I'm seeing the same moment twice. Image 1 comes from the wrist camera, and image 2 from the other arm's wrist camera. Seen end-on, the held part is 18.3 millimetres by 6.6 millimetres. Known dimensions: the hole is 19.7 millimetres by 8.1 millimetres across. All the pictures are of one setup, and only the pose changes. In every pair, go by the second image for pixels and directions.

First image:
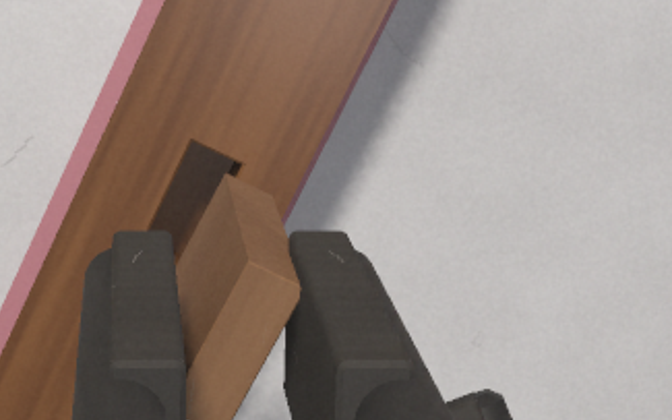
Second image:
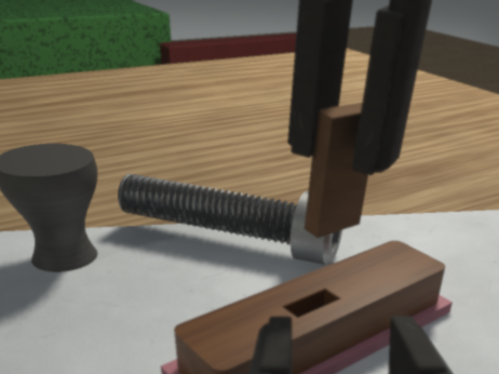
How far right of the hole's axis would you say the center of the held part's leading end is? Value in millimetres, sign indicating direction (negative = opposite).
4.8
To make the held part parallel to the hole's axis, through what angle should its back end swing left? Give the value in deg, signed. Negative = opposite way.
2.8
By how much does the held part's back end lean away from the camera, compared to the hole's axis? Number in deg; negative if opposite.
-3.2
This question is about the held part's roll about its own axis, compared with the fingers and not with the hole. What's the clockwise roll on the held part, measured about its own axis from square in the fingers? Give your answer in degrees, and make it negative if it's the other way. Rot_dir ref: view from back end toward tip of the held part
26.5
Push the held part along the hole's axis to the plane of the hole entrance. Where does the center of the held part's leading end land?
[325, 302]
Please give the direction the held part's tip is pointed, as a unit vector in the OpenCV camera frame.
[-0.09, 0.78, 0.62]

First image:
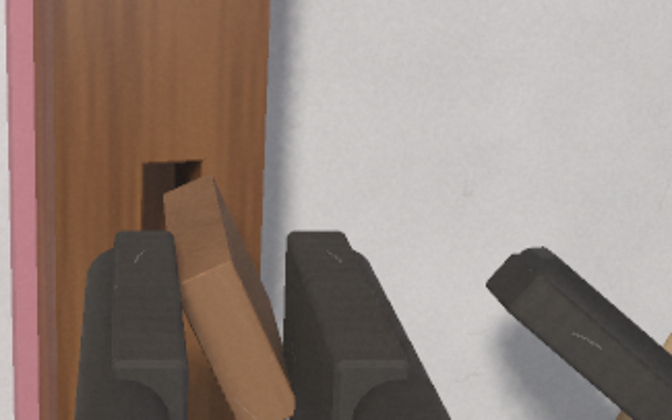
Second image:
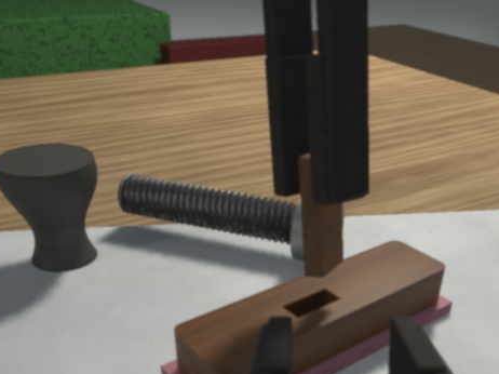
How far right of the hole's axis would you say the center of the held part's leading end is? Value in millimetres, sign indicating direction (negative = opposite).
3.5
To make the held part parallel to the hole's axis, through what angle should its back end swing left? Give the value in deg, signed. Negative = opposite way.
-6.4
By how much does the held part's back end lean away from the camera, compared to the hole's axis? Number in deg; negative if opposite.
11.0
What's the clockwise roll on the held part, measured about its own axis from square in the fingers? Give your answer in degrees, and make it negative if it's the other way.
-25.0
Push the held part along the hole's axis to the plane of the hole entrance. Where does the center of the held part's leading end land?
[321, 302]
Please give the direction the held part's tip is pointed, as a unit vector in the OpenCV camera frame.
[0.05, 0.91, 0.41]

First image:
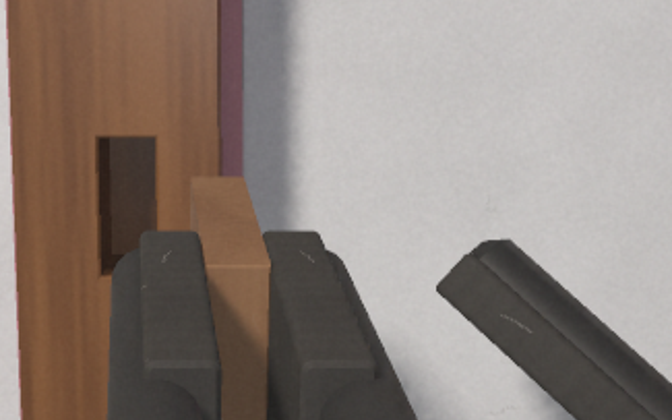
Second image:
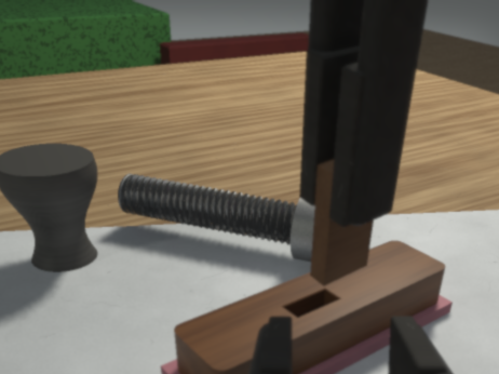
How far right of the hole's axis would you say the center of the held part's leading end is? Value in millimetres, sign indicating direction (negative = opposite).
8.1
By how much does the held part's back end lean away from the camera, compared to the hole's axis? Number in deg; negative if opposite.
-7.1
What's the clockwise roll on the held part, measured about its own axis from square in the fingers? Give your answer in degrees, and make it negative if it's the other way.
0.0
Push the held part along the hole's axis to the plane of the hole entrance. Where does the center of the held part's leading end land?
[333, 321]
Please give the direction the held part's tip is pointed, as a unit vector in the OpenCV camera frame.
[-0.04, 0.74, 0.68]

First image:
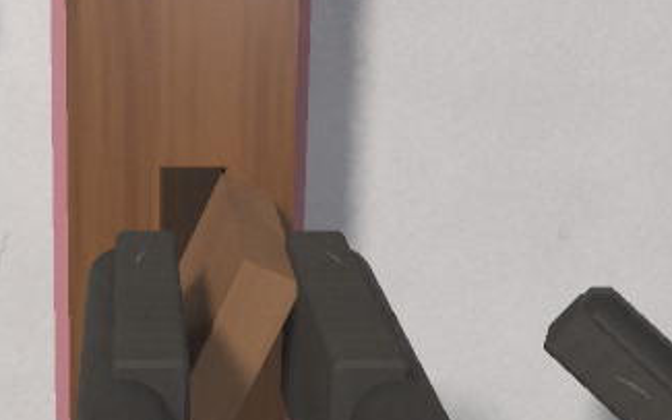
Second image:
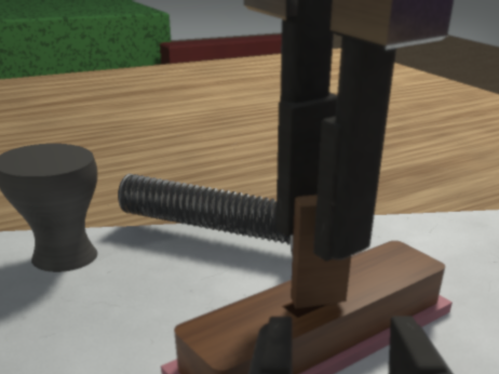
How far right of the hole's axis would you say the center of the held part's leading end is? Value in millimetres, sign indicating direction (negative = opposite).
2.2
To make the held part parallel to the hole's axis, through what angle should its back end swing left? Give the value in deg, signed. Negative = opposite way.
-0.1
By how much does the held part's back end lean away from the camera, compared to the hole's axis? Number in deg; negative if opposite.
-2.0
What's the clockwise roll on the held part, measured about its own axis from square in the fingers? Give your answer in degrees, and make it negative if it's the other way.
23.8
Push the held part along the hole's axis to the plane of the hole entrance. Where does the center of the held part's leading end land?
[317, 305]
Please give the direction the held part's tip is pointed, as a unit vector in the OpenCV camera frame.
[-0.04, 0.79, 0.61]

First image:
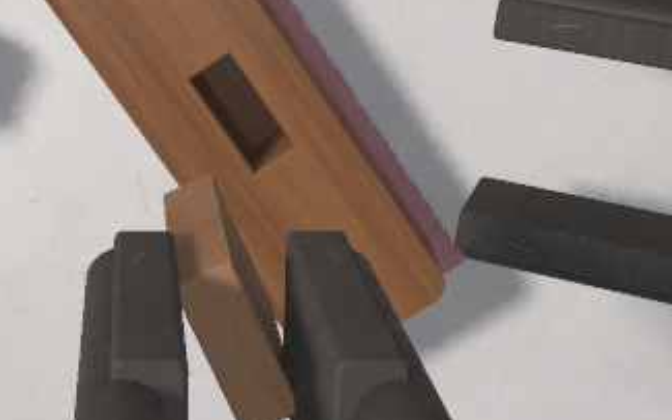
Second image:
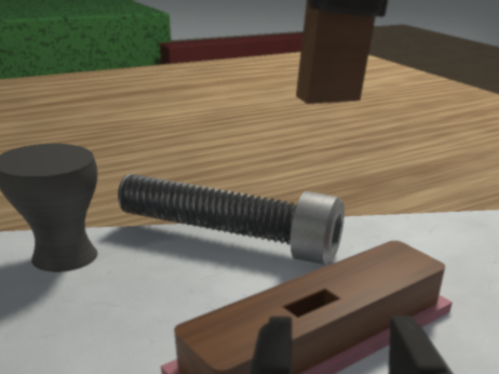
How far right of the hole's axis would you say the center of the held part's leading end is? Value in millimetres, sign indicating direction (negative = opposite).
0.6
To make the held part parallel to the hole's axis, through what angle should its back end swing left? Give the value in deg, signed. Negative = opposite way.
4.4
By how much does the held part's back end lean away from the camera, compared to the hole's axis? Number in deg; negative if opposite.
-2.7
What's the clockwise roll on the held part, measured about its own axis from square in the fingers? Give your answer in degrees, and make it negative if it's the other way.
-25.1
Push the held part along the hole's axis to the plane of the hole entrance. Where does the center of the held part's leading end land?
[314, 295]
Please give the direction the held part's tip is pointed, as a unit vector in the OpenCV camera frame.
[-0.12, 0.78, 0.62]

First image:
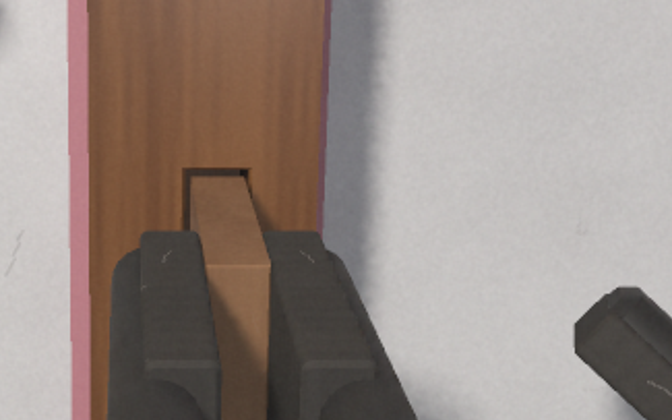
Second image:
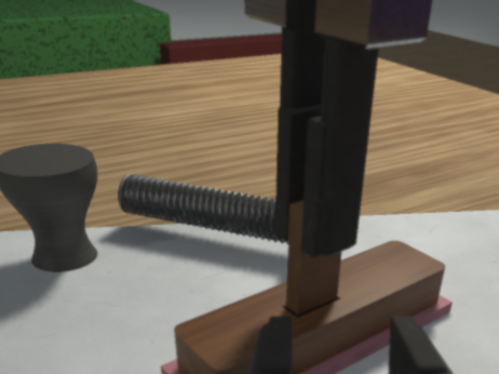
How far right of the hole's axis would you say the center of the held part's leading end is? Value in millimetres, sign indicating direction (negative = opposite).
0.0
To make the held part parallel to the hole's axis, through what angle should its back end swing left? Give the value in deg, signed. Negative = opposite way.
0.0
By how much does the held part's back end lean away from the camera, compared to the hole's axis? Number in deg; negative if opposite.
0.0
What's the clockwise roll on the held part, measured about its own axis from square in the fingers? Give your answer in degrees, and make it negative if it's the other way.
0.0
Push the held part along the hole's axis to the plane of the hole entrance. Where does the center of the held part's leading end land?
[311, 302]
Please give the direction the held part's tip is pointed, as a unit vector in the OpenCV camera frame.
[-0.05, 0.81, 0.58]
